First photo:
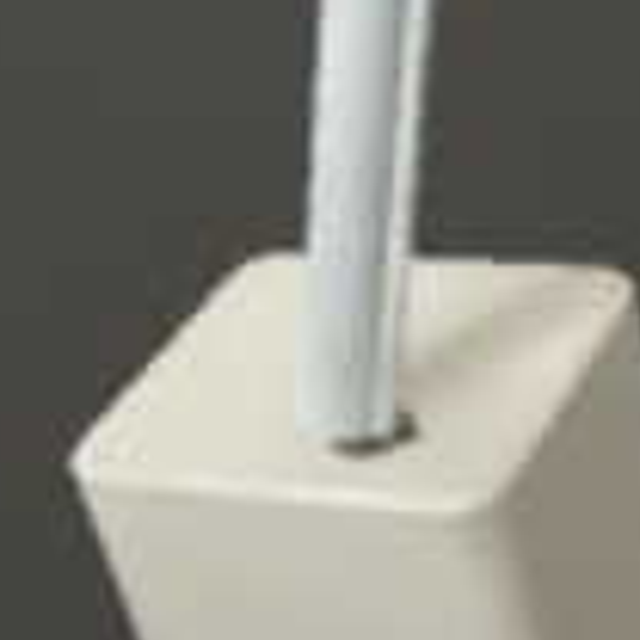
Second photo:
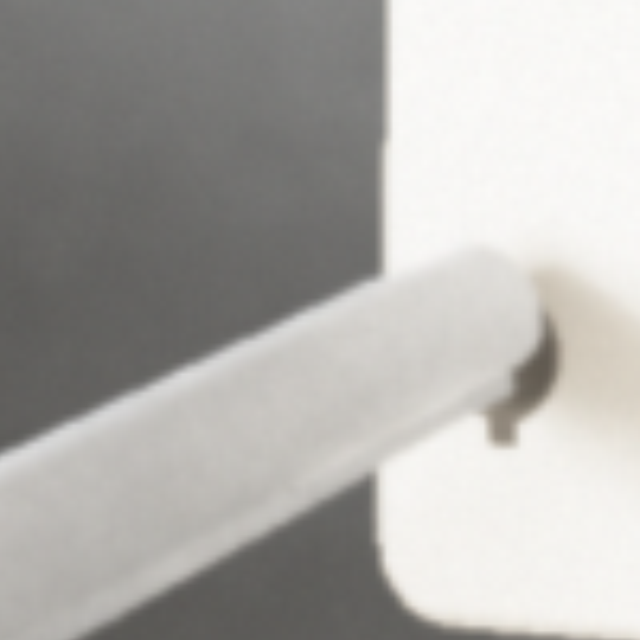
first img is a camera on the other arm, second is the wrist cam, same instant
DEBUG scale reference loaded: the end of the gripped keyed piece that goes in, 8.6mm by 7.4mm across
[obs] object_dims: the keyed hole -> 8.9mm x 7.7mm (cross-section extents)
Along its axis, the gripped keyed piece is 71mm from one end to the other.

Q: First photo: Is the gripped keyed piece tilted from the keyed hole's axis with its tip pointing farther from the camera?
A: yes
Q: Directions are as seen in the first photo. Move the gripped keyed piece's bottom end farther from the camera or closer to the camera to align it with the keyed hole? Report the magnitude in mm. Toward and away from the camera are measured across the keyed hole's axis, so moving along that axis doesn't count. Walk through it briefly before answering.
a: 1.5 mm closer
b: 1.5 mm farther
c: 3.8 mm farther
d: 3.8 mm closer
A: The first photo: tip at (340, 415), keyed hole at (372, 432)
The second photo: tip at (481, 306), keyed hole at (503, 355)
Let g be the gap along the axis, d the offset away from the first photo's camera, and s the offset to the right in the first photo
s ≈ -2.2 mm
In the first photo it looks 2.2 mm out along the axis: 0.84 g + 0.54 d = 2.2
In the second photo it looks 1.0 mm out along the axis: 0.65 g - 0.64 d - 0.42 s = 1.0
Solving: g = 1.6 mm, d = 1.5 mm
=> a
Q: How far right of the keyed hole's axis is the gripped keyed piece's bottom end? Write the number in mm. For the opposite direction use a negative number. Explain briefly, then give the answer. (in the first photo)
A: Tip at (340, 415), keyed hole at (372, 432)
Gap along the axis ≈ 1.7 mm
Pushed straight in, it lands at (345, 430)
Its miss has a component of 25.3 px left
Scale that way ≈ 11.47 px/mm
Offset = 25.3 / 11.47 = 2.2 mm
=> -2.2
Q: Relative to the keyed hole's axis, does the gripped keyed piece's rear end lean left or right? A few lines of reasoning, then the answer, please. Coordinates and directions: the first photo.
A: Tip at (340, 415)
30 mm back along its center line: (362, 113)
If it were straight, that would be at (246, 114)
The difference has a component of 110.5 px right
At about 12.48 px/mm, that's 110.5 / 12.48 = 8.9 mm
Its rear end leans asin(8.9 / 30) = 17° that way, so its tip points left
=> right
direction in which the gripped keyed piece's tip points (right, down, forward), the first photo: [-0.12, 0.83, 0.54]
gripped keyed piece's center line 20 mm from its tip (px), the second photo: (240, 430)
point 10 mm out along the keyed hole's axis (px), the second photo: (371, 358)
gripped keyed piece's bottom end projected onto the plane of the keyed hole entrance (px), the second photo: (503, 306)
